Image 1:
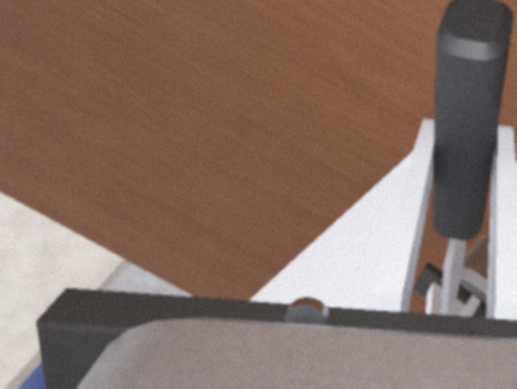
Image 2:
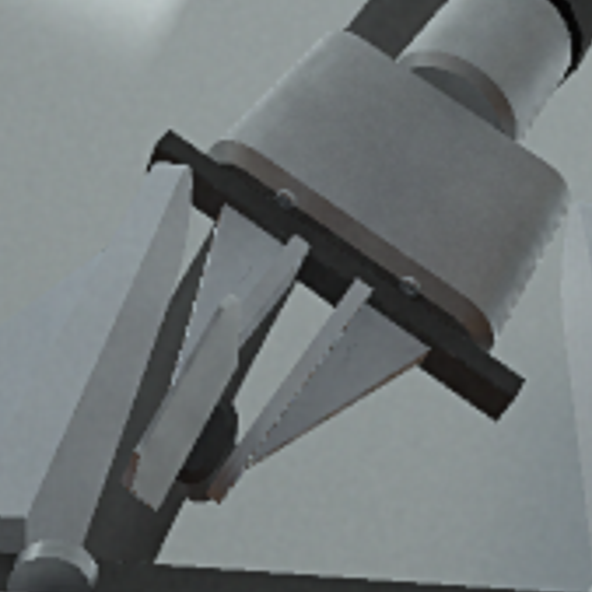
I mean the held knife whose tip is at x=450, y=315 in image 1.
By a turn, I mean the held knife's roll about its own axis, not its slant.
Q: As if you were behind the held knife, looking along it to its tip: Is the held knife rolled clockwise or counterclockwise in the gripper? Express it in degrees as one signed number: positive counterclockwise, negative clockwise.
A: -7

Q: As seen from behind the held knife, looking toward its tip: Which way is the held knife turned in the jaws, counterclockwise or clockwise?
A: Clockwise

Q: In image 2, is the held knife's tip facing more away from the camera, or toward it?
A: Toward

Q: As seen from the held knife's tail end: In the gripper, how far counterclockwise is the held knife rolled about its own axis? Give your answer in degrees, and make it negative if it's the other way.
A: -7
